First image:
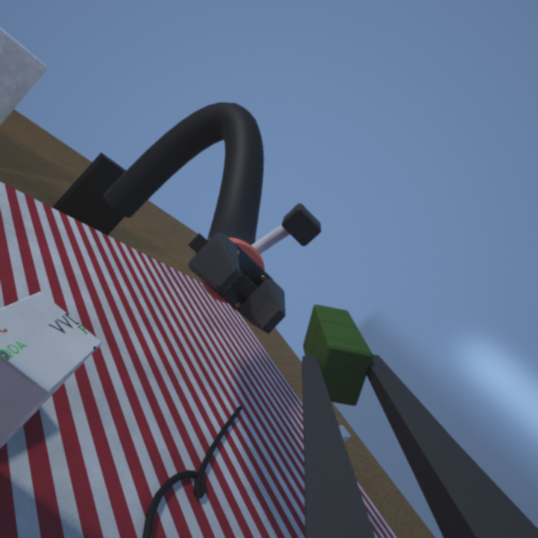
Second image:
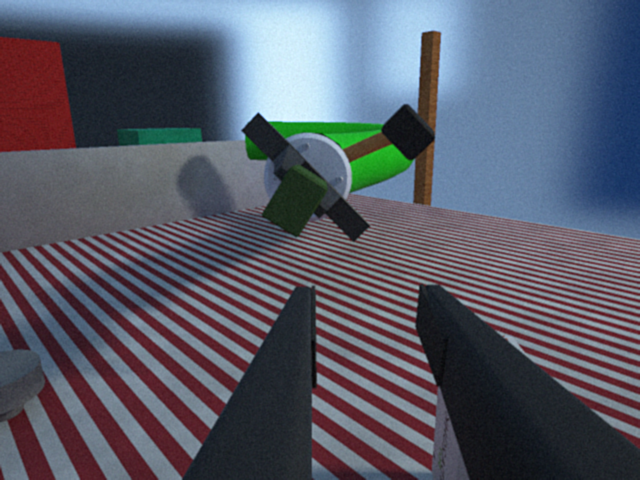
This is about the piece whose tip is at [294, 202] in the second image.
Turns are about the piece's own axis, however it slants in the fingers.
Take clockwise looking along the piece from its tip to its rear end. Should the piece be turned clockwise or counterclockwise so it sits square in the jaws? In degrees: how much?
Clockwise, 13°
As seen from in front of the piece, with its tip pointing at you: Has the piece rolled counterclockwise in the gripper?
Yes
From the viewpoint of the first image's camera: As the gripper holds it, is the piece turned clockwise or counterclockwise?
Clockwise
